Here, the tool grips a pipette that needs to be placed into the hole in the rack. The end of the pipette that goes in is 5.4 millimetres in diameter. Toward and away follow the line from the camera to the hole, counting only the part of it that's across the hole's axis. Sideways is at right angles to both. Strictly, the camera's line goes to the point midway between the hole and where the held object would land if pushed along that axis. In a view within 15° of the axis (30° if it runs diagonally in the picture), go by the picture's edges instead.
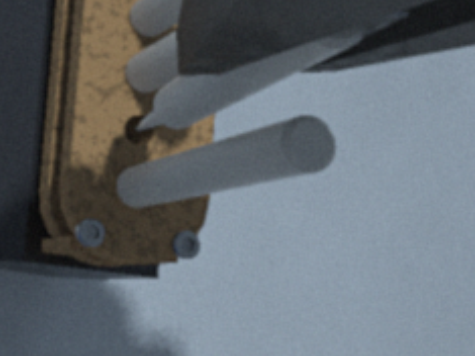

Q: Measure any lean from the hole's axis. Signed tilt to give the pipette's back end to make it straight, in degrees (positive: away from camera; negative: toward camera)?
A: +8°
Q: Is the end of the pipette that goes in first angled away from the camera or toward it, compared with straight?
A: away
